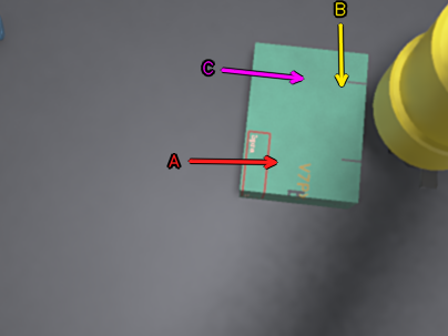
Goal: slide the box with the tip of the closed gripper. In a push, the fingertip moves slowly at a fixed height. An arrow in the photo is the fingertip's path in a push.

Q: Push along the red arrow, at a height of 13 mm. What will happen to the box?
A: It slides, and turns counterclockwise by about 10° (seen from above).

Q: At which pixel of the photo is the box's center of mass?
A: (302, 127)

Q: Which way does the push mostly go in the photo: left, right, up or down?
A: right

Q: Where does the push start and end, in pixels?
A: From (190, 161) to (274, 162)
